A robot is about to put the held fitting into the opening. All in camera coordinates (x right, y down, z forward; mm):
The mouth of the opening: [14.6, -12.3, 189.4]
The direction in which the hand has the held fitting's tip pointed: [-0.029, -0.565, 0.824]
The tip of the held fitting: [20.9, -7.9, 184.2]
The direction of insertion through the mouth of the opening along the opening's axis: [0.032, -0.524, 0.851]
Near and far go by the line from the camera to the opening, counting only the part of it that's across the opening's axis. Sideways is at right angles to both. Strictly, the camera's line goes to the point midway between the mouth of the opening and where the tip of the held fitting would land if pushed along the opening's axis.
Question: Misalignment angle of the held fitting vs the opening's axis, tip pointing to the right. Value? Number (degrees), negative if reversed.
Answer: -3
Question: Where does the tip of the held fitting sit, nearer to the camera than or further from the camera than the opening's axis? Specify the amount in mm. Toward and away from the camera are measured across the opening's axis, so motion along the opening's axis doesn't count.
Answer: further, 2.0 mm
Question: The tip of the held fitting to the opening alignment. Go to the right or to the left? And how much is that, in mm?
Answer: left, 6.4 mm
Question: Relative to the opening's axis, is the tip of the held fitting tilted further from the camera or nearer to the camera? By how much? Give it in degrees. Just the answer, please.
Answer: nearer, 3°
